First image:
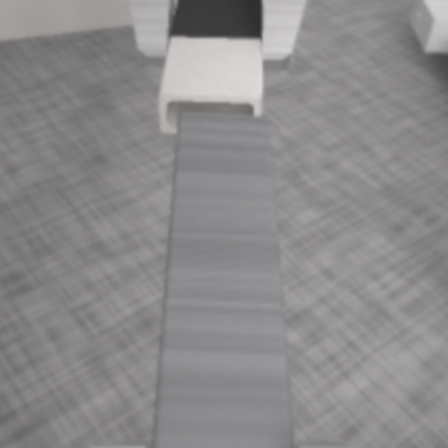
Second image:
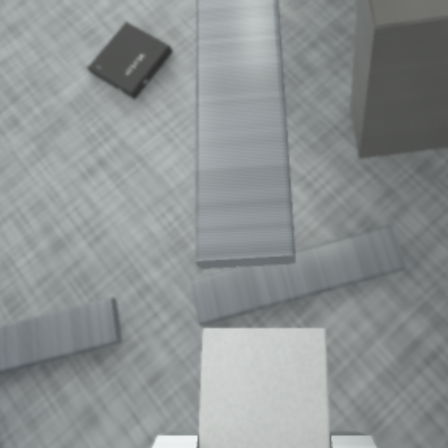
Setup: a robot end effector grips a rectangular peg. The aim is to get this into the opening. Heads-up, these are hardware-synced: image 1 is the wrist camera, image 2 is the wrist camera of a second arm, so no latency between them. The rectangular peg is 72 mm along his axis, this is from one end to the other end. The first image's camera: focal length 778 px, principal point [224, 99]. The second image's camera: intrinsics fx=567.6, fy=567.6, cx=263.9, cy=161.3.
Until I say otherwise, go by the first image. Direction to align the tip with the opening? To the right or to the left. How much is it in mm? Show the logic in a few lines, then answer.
Tip at [223, 127], opening at [210, 115]
Gap along the axis ≈ 9.9 mm
Pushed straight in, it lands at [225, 93]
Its miss has a component of 13.7 px to the right
Scale that way ≈ 5.48 px/mm
Offset = 13.7 / 5.48 = 2.5 mm
Answer: 2.5 mm left

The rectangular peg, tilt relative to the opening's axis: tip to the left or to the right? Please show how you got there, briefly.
Tip at [223, 127]
50 mm back along its center line: [222, 389]
If it were straight, that would be at [204, 388]
The difference has a component of 18.4 px to the right
At about 8.43 px/mm, that's 18.4 / 8.43 = 2.2 mm
Its back end leans asin(2.2 / 50) = 3° that way, so its tip points to the left
Answer: left

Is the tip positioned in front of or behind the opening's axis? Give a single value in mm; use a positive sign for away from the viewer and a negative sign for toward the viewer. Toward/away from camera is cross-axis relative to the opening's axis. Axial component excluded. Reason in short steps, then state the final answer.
The first image: tip at [223, 127], opening at [210, 115]
The second image: tip at [246, 262], opening at [264, 331]
Let g be the gap along the axis, d the offset away from the first image's camera, and s the offset to the right in the first image
s ≈ 2.5 mm
In the first image it looks 1.8 mm out along the axis: 0.61 g + 0.79 d - 0.01 s = 1.8
In the second image it looks 10.3 mm out along the axis: 0.99 g - 0.11 d - 0.01 s = 10.3
Solving: g = 9.8 mm, d = -5.3 mm
Answer: -5.3
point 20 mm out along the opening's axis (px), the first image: [202, 189]
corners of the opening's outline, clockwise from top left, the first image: [165, 100], [254, 103], [253, 130], [167, 127]
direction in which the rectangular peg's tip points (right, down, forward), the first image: [0.00, -0.59, 0.80]
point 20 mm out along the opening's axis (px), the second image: [264, 210]
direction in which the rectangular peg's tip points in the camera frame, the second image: [0.04, 0.92, -0.39]
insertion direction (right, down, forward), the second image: [0.00, 0.92, -0.39]
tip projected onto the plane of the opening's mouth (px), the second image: [245, 327]

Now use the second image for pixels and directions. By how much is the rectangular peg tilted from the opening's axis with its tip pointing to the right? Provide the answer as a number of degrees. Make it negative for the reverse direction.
3

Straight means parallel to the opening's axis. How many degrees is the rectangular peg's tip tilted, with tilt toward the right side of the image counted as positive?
3°
